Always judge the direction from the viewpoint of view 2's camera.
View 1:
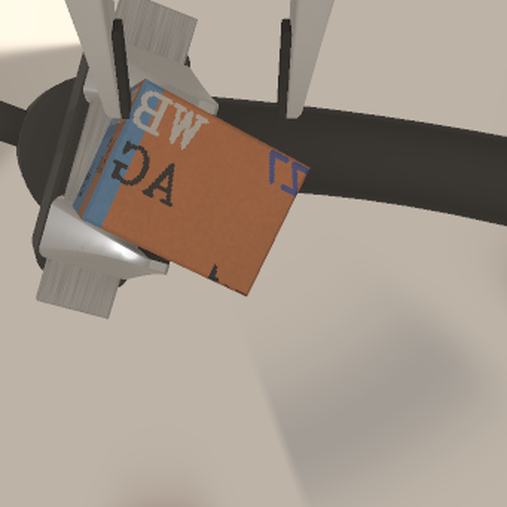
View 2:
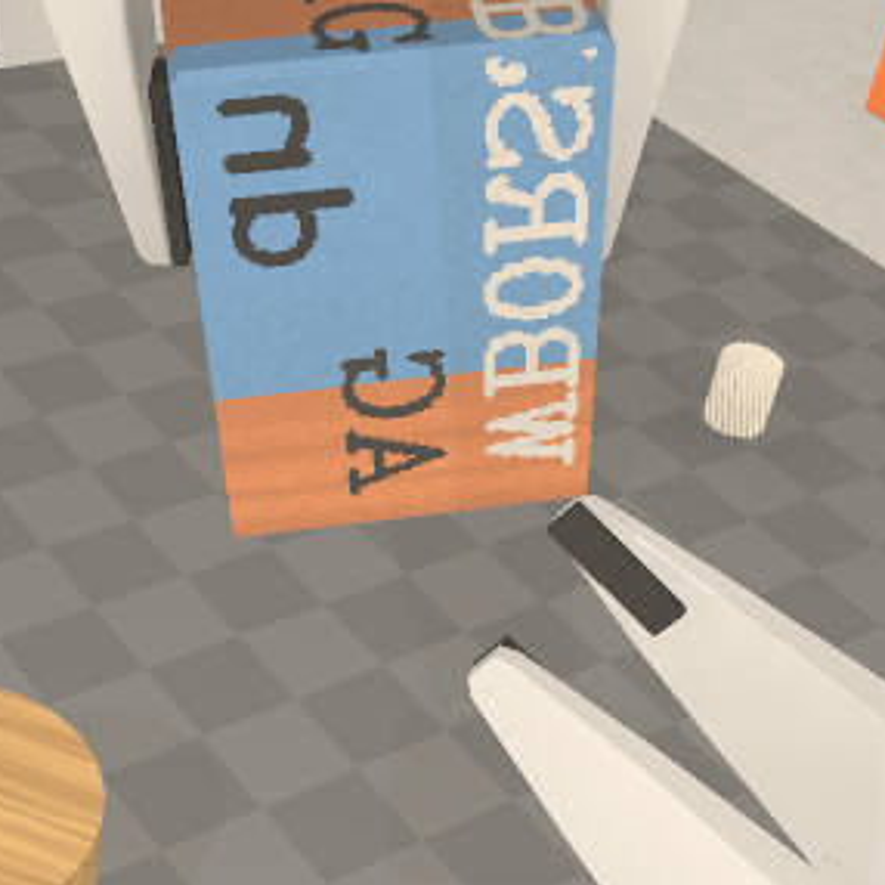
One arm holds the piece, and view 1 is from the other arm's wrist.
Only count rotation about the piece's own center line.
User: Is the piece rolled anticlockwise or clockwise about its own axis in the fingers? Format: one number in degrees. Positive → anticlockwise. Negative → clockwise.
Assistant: +9
